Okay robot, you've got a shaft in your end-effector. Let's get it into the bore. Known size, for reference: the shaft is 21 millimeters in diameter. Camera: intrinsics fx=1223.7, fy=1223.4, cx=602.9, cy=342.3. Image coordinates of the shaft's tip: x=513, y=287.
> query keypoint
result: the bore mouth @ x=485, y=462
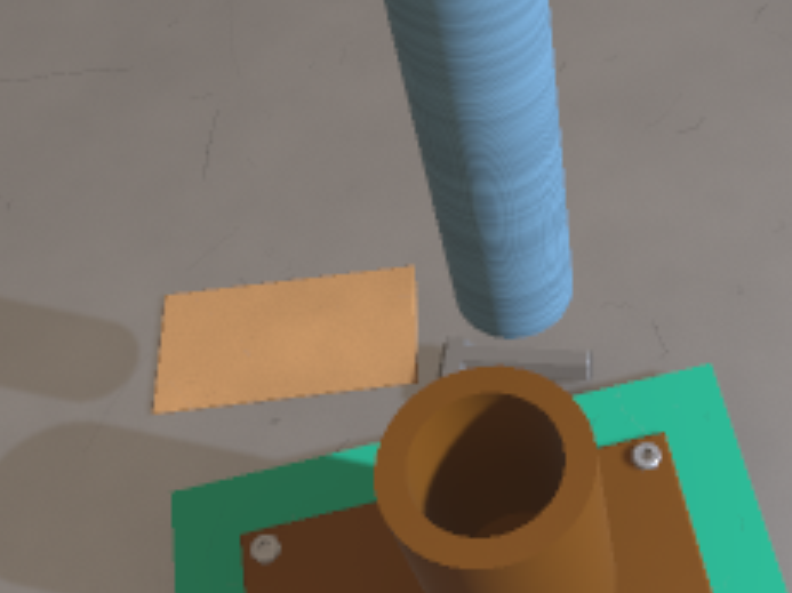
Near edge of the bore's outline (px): x=503, y=534
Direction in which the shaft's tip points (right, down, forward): [0.03, 0.51, 0.86]
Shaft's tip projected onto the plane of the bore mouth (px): x=516, y=298

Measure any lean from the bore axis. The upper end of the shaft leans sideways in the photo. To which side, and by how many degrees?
Right, 2°

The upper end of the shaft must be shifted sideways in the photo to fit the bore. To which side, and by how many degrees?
Left, 2°

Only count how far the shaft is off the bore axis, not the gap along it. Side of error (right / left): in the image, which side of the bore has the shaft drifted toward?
Right

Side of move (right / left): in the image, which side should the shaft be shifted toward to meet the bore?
Left

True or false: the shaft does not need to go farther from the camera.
True

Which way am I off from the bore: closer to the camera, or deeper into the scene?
Deeper into the scene.
